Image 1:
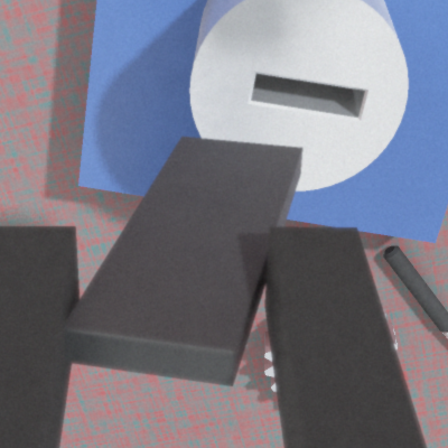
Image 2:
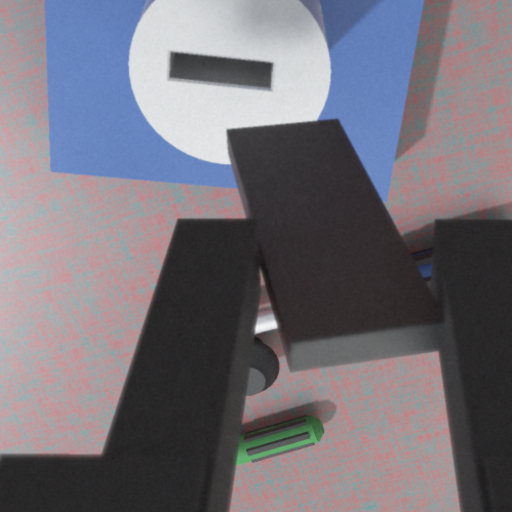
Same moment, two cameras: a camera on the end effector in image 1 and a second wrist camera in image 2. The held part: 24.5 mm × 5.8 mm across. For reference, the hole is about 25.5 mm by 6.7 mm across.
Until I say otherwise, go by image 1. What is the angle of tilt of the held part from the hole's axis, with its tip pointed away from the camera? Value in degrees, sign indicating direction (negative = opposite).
+2.2
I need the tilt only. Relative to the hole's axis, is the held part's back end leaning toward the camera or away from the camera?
Toward
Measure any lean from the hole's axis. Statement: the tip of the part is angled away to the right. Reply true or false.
true
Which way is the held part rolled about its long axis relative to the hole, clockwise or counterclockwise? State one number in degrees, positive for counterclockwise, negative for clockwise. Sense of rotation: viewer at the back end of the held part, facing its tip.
+7.8
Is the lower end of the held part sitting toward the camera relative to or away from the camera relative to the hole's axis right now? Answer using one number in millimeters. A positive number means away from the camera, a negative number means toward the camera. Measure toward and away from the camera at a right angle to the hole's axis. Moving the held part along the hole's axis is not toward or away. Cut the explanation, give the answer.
-2.4
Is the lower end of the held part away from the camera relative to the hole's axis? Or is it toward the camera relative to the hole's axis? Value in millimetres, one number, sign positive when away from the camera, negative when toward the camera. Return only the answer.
-2.4
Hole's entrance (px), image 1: (307, 96)
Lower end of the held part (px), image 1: (241, 154)
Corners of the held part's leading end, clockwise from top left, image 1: (182, 135), (303, 147), (301, 174), (181, 162)
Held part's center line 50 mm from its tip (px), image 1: (186, 271)
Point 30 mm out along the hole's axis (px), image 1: (312, 148)
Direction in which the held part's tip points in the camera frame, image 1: [0.24, -0.49, 0.84]
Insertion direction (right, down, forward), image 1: [0.09, -0.53, 0.85]
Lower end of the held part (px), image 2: (282, 135)
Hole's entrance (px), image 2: (221, 71)
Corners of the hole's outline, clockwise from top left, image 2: (170, 52), (273, 63), (271, 89), (169, 78)
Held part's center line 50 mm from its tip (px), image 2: (332, 258)
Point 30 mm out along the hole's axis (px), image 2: (216, 119)
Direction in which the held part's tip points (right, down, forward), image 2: [-0.22, -0.56, 0.80]
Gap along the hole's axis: 37.0 mm
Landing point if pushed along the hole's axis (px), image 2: (280, 74)
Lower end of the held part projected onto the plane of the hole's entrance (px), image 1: (244, 89)
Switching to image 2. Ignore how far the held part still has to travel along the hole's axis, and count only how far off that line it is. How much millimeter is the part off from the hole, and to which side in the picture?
14.7 mm to the right
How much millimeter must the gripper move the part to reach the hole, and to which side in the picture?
14.7 mm to the left
